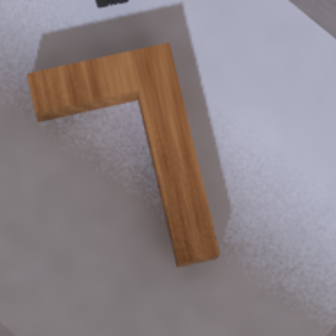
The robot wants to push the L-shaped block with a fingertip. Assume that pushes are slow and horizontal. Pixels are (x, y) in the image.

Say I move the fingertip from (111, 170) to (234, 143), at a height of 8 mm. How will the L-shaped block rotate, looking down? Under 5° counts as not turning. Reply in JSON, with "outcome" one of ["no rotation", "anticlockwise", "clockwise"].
{"outcome": "anticlockwise"}
